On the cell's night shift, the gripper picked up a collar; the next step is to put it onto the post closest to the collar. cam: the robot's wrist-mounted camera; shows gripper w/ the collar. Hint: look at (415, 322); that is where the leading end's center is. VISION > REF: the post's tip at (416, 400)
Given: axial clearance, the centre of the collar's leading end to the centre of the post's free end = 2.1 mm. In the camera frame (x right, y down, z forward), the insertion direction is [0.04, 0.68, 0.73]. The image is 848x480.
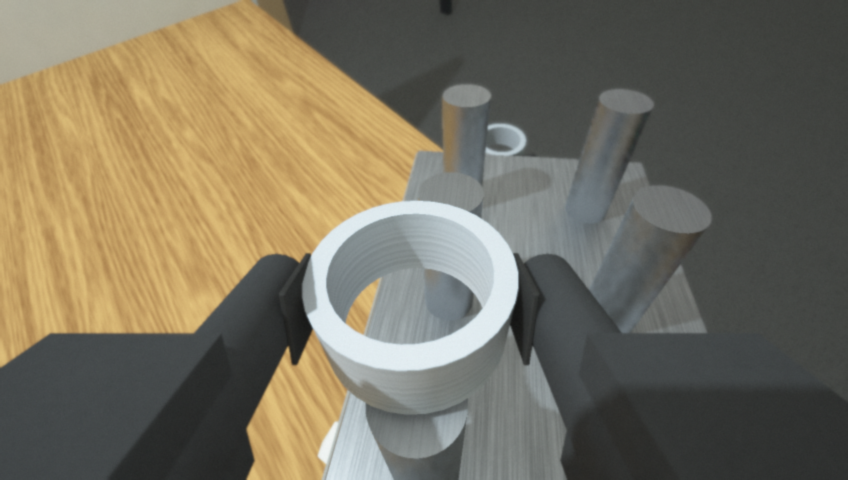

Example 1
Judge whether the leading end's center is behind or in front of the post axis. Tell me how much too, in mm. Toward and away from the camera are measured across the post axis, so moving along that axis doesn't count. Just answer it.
18 mm behind
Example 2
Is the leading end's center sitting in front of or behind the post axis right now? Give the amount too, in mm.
18 mm behind
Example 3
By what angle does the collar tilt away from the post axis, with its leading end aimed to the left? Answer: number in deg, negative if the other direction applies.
0
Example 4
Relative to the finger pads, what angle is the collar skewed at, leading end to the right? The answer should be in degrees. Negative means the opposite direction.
2
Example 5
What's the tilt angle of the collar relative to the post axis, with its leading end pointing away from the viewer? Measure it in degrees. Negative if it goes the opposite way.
-2
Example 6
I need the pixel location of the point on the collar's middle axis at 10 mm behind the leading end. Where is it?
(412, 297)
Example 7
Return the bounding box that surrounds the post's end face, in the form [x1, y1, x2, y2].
[365, 352, 468, 458]
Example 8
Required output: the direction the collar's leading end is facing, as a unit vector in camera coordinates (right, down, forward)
[0.04, 0.70, 0.71]
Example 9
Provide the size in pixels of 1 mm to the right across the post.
4.7
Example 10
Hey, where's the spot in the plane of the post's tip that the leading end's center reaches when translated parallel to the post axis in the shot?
(415, 326)
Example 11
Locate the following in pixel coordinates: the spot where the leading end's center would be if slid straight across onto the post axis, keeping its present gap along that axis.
(416, 396)
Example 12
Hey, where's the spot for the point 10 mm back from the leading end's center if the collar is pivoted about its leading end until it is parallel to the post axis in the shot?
(412, 298)
